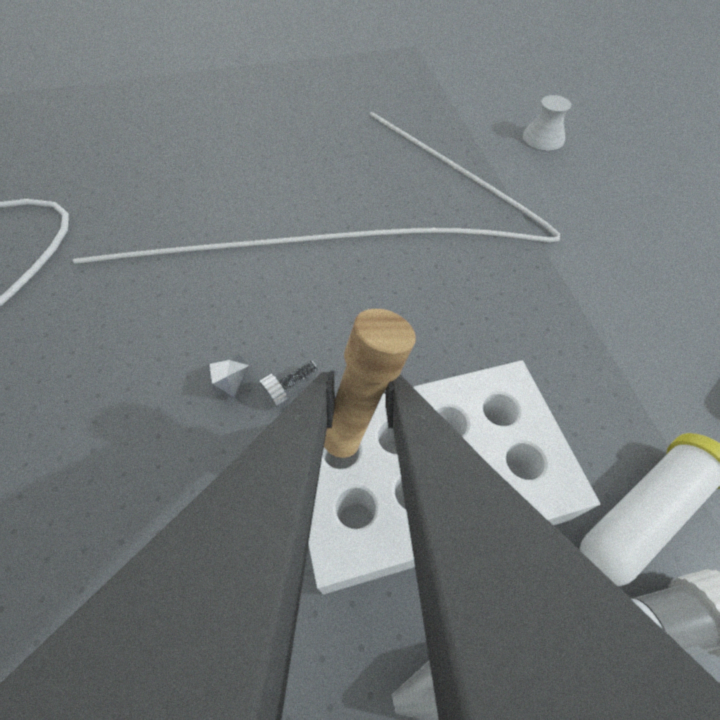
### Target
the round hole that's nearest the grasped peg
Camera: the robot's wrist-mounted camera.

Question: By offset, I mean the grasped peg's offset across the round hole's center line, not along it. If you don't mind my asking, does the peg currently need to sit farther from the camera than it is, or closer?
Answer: farther
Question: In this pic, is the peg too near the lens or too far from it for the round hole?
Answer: Too near
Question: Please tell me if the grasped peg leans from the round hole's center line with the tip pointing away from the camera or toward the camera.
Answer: Toward
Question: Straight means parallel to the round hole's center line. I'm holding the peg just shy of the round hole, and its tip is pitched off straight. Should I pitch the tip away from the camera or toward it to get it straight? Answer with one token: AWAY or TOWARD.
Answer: AWAY
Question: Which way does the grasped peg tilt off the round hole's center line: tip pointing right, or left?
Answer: Left
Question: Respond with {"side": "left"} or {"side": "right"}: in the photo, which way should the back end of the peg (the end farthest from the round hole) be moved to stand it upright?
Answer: {"side": "left"}
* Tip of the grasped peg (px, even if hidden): [339, 443]
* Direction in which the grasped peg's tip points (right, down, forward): [-0.25, 0.68, 0.69]
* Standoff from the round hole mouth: 0.97 cm
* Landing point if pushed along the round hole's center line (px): [340, 452]
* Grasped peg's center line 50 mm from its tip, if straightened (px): [331, 372]
